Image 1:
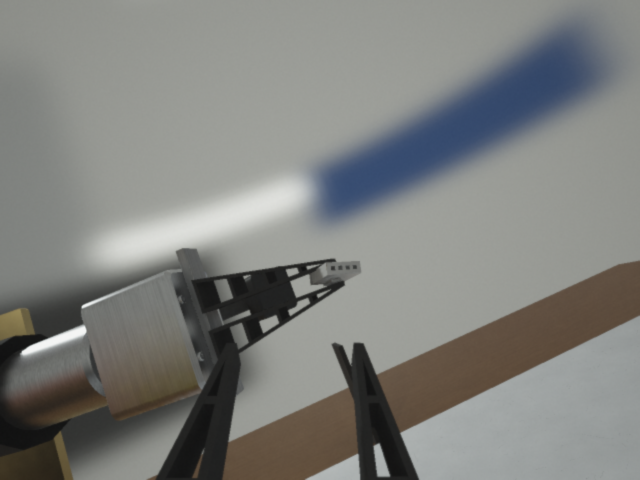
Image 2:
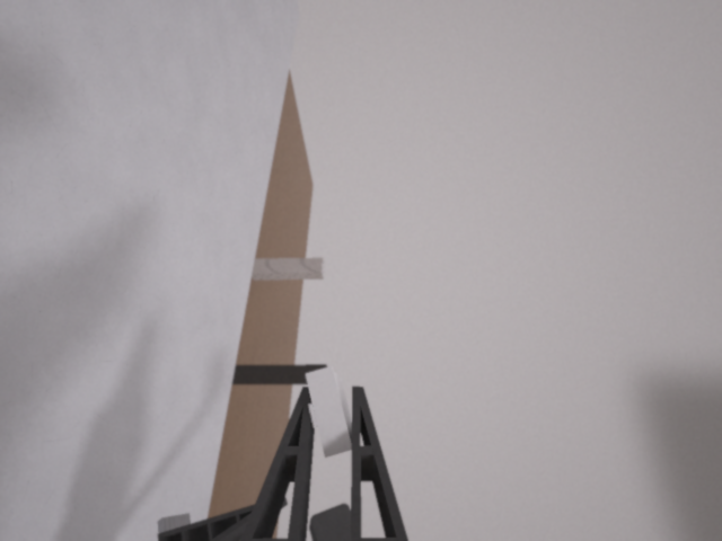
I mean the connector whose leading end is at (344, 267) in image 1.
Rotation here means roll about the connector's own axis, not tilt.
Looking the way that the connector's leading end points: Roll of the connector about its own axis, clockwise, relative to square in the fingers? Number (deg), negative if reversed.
-15.5

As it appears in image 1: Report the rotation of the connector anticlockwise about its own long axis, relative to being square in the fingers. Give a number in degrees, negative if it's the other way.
-15.5
